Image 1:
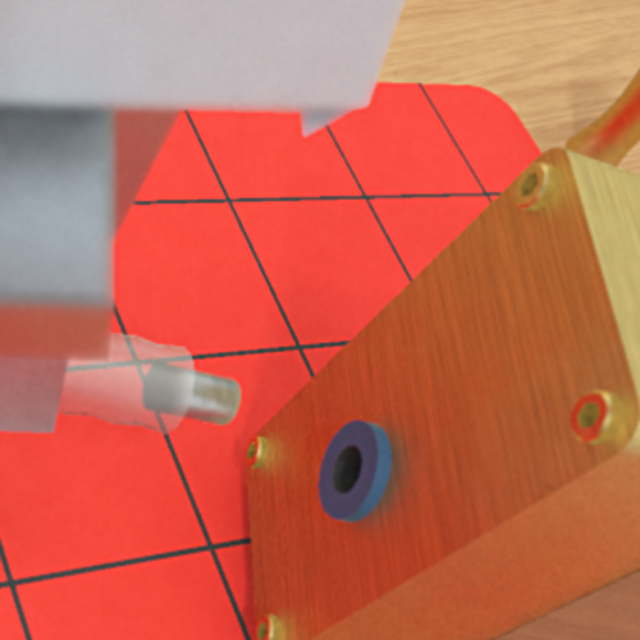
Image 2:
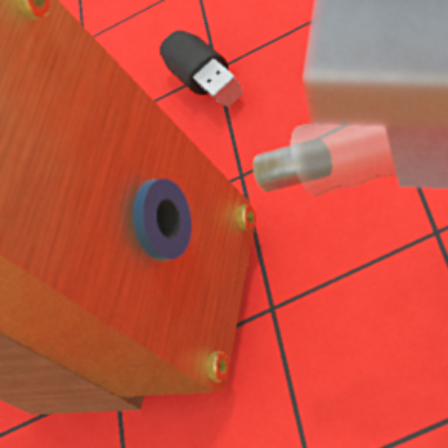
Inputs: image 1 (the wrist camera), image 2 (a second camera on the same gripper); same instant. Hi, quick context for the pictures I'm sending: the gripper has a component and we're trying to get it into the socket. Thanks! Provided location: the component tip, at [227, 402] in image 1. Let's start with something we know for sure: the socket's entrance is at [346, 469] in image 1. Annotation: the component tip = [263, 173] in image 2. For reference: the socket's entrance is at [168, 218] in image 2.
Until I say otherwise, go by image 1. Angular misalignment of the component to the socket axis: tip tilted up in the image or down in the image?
up
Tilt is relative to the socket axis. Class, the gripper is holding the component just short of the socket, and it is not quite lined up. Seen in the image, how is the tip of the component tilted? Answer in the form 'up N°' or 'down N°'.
up 2°
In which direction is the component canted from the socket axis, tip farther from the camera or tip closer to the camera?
farther
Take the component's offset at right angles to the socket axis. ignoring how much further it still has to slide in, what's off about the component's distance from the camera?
it's too close
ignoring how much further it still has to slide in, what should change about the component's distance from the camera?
make it farther
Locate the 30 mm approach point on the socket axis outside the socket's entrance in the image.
[183, 430]
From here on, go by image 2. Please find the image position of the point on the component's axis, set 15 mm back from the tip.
[333, 154]
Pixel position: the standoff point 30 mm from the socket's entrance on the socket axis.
[297, 202]
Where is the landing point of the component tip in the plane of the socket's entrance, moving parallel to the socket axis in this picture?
[140, 191]
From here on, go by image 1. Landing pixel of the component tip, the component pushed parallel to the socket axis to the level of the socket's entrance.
[384, 441]
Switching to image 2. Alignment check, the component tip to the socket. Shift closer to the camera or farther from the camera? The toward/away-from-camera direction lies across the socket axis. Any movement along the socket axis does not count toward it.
farther
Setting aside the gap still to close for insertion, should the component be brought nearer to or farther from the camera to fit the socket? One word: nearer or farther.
farther
